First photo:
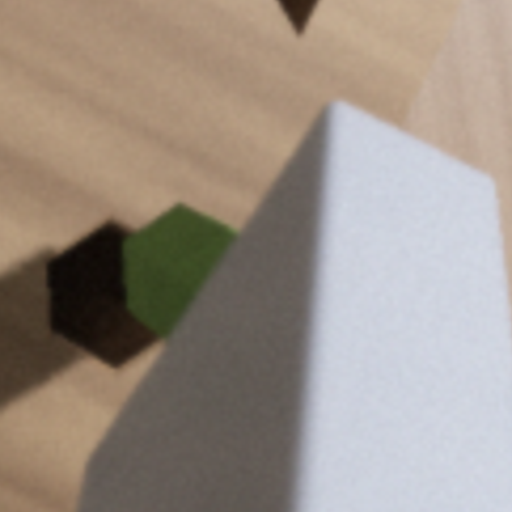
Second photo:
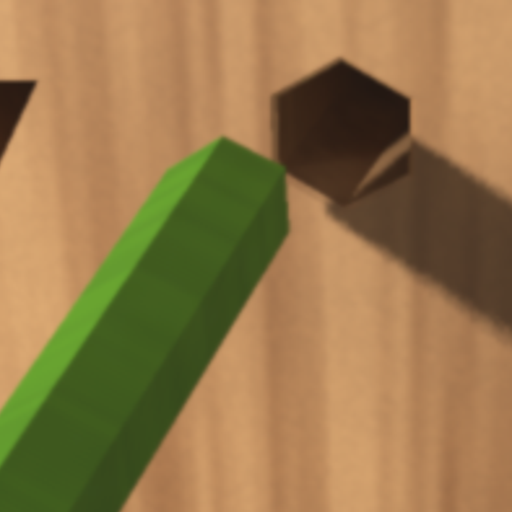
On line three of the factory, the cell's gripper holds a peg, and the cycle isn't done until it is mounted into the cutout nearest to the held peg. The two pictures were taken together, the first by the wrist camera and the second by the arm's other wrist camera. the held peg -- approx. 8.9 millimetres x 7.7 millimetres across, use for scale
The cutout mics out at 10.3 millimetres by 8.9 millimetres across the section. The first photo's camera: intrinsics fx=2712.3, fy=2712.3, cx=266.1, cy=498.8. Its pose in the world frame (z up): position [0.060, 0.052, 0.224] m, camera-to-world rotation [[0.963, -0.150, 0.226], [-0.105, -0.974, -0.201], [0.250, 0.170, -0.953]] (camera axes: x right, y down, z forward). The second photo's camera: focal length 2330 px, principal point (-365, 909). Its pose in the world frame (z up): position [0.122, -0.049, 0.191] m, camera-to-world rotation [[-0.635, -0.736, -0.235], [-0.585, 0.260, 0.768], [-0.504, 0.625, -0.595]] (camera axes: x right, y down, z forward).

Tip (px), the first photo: (183, 270)
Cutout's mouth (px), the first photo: (113, 296)
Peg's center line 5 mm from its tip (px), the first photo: (197, 279)
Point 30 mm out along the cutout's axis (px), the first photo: (214, 347)
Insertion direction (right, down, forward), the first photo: [-0.25, -0.17, 0.95]
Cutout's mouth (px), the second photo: (341, 137)
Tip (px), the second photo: (228, 200)
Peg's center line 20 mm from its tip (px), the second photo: (125, 359)
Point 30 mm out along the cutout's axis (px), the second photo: (177, 352)
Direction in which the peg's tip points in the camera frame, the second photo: [0.46, -0.66, 0.60]
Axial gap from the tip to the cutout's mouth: 0.012 m
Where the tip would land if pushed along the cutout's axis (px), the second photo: (289, 124)
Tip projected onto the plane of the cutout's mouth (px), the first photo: (146, 255)

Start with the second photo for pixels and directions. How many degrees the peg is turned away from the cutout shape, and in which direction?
2° counterclockwise

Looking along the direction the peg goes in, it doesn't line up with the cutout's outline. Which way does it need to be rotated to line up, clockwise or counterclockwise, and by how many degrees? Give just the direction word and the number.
clockwise 2

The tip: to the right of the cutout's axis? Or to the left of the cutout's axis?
Left

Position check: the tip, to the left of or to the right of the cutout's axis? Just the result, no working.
Left

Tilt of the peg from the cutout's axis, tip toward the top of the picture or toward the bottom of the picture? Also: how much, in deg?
Up, 1 degree
